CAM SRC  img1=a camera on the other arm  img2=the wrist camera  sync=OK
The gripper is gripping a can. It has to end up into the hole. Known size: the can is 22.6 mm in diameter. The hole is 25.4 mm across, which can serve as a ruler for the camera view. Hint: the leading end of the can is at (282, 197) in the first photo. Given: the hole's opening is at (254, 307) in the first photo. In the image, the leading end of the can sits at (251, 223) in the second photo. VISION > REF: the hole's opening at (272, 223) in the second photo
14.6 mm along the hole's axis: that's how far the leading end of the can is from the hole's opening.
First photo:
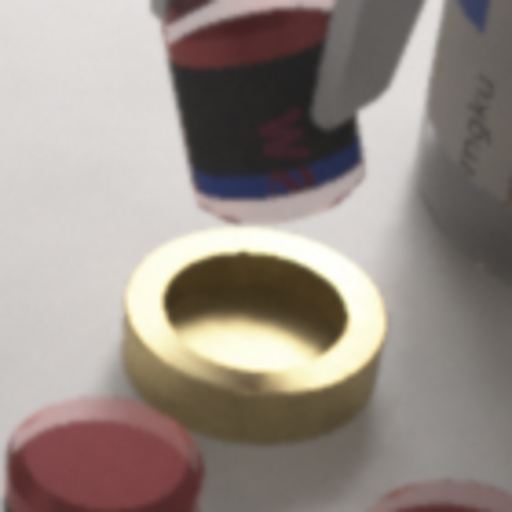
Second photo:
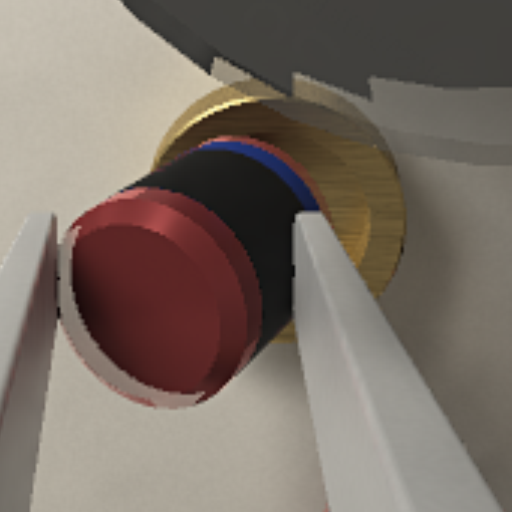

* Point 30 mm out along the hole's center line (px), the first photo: (279, 127)
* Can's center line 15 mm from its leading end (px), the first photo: (262, 92)
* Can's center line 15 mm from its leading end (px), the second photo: (196, 266)
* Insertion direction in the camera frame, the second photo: [0.11, -0.25, 0.96]
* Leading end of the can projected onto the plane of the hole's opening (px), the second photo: (255, 181)
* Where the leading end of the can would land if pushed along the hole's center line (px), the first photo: (270, 281)

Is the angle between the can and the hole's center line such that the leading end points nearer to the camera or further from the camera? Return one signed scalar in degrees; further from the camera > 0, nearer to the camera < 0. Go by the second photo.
0

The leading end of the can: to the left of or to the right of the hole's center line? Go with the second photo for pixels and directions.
Left

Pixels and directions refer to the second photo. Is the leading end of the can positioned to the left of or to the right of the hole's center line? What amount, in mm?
2.6 mm left

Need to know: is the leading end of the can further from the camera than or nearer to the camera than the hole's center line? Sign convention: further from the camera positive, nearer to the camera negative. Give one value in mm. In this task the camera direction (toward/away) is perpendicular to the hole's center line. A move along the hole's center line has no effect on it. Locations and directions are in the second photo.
-5.7

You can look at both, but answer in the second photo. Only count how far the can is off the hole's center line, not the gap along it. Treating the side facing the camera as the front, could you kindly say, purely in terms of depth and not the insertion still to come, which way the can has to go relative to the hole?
Toward the back

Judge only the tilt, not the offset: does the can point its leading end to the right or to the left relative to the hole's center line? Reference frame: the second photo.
Right

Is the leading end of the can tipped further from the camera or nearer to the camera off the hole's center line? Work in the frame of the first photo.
Nearer

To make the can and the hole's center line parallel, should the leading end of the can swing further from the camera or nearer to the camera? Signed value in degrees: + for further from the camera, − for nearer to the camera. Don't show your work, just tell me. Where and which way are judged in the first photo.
+14
